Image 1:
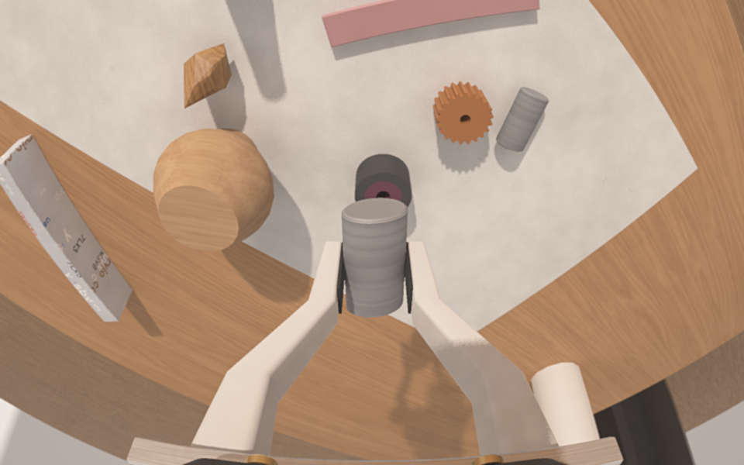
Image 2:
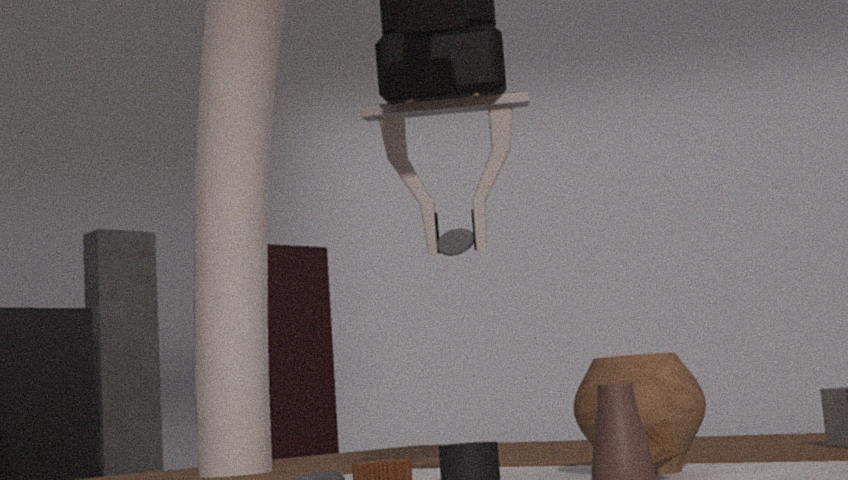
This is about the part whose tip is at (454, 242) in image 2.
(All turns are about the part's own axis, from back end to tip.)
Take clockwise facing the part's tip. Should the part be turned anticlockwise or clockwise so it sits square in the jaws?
clockwise

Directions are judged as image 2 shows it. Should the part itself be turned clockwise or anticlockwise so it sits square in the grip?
clockwise

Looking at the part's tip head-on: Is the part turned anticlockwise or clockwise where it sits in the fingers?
anticlockwise
